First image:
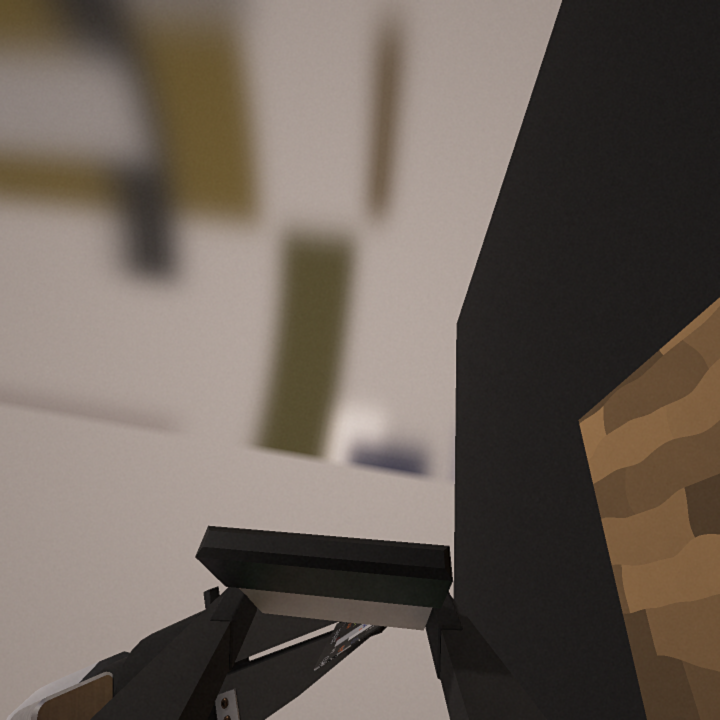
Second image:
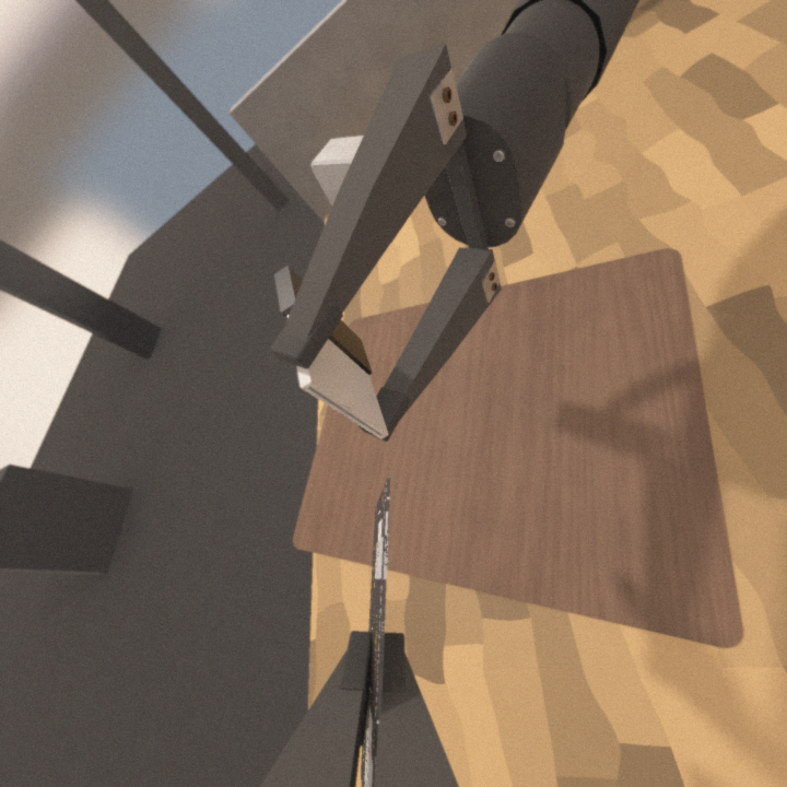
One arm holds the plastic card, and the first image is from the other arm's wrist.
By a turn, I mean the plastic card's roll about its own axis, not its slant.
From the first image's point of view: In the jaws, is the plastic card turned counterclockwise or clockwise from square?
counterclockwise
